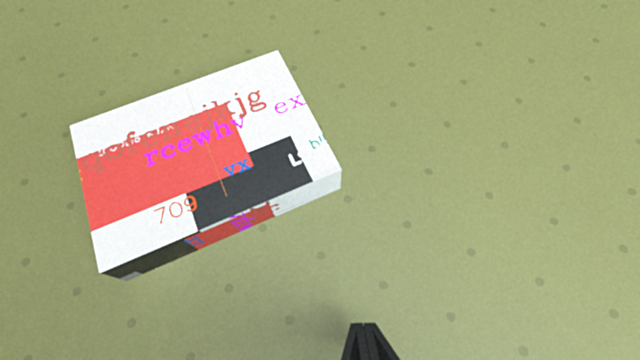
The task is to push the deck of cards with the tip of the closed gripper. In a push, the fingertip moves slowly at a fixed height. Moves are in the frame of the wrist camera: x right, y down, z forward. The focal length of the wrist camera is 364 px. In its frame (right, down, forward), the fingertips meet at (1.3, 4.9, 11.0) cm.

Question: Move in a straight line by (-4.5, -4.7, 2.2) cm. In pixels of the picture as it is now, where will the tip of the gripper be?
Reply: (232, 185)

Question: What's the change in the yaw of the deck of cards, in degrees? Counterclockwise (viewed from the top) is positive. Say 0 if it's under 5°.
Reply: 0
